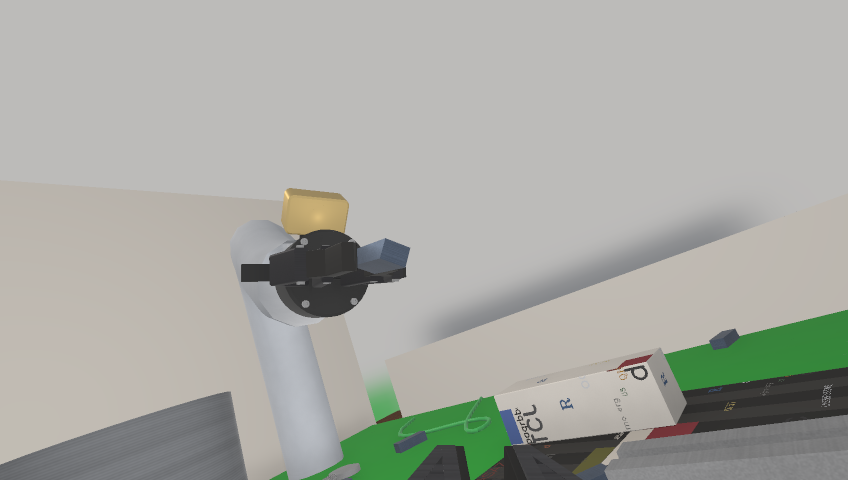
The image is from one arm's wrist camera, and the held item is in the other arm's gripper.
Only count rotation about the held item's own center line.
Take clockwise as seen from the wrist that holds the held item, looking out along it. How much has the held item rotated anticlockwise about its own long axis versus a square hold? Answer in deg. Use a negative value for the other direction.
19
